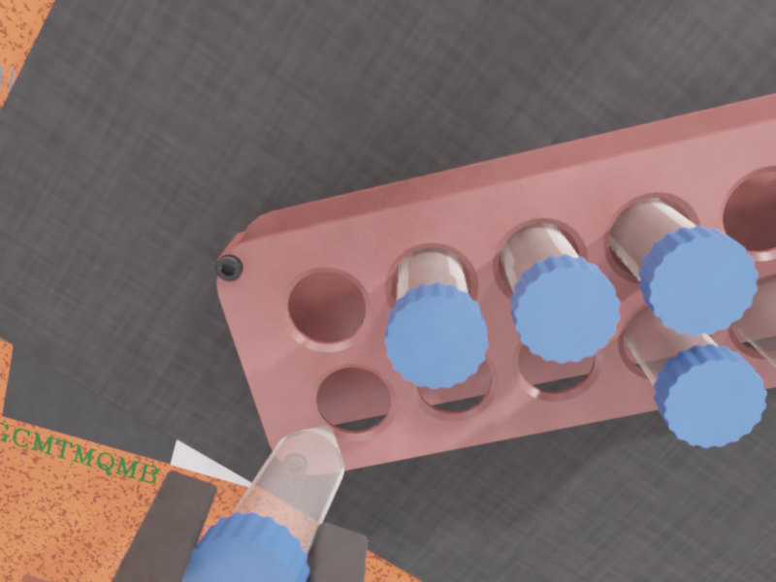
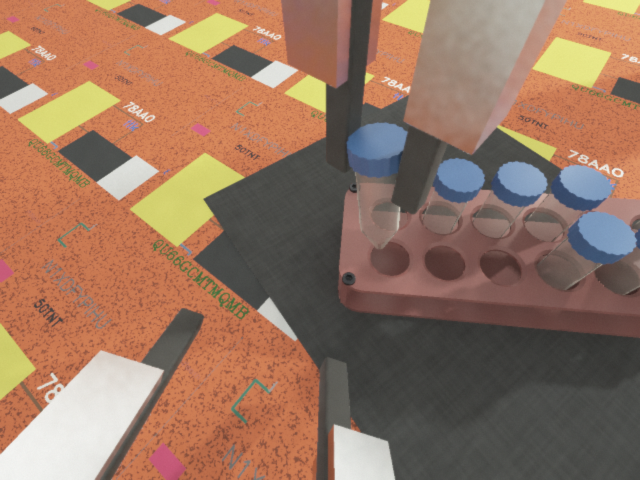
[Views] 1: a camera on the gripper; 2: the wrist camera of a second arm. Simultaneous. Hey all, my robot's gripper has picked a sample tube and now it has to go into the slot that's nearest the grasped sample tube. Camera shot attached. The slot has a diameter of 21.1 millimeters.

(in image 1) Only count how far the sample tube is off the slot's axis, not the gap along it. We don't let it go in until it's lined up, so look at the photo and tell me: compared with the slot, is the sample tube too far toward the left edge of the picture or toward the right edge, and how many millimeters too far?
Toward the left edge, 6.2 mm
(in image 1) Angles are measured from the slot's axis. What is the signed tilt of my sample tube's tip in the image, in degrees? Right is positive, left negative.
9°
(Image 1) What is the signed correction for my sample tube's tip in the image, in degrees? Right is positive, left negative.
-9°
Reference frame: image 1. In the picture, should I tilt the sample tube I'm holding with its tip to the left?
Yes
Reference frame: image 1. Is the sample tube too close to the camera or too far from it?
Too far
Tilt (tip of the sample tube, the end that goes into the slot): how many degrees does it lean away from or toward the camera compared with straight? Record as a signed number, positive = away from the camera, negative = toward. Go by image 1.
2°
